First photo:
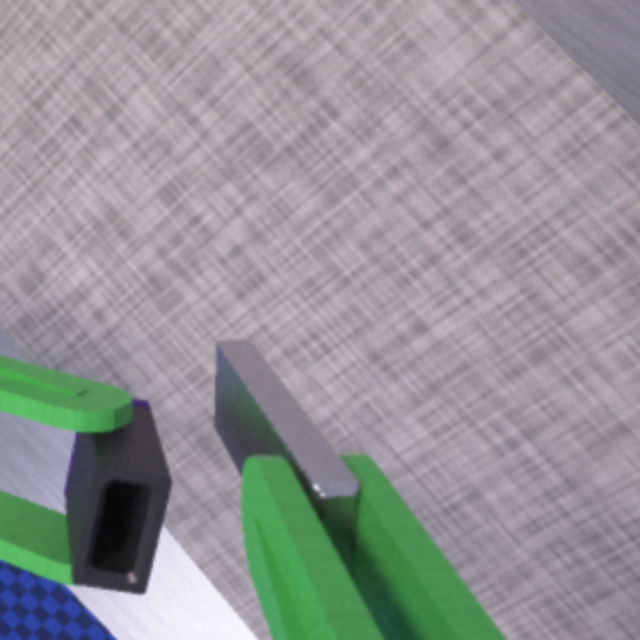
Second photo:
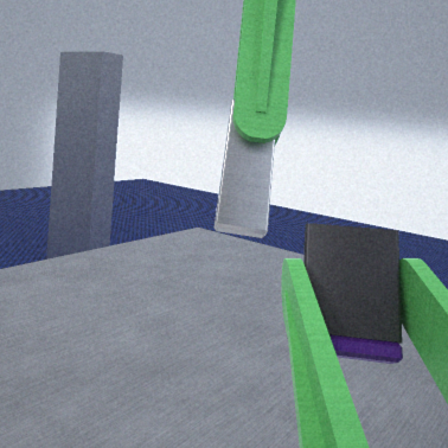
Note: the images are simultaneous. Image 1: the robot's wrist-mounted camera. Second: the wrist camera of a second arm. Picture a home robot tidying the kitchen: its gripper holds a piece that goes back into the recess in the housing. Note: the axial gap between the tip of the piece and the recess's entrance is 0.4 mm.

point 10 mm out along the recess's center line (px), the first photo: [128, 571]
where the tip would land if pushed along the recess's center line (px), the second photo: [239, 234]
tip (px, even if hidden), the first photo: [231, 381]
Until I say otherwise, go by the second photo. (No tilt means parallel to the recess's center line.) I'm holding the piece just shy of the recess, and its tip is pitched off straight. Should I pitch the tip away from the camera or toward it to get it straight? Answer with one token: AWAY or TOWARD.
AWAY
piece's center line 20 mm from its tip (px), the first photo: [274, 449]
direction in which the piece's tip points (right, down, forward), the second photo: [-0.13, 0.87, -0.48]
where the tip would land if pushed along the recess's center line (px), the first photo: [230, 380]
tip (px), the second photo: [240, 232]
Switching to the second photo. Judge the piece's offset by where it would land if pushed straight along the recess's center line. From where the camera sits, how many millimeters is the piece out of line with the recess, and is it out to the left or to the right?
27.3 mm, to the left
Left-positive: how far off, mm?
27.3 mm
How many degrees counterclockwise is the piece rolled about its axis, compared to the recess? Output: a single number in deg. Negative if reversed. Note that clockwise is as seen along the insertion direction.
11
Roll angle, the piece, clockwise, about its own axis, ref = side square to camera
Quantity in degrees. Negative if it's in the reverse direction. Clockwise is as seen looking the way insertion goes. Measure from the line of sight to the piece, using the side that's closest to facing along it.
-5
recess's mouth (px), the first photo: [121, 532]
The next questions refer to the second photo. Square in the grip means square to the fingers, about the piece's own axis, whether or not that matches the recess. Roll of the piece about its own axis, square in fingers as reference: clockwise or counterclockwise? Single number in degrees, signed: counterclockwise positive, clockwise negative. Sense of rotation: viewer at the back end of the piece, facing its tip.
0
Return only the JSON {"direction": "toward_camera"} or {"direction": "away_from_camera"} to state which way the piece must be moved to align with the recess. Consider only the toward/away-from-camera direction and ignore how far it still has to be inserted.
{"direction": "toward_camera"}
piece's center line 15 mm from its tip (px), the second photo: [245, 181]
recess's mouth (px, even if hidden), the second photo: [349, 232]
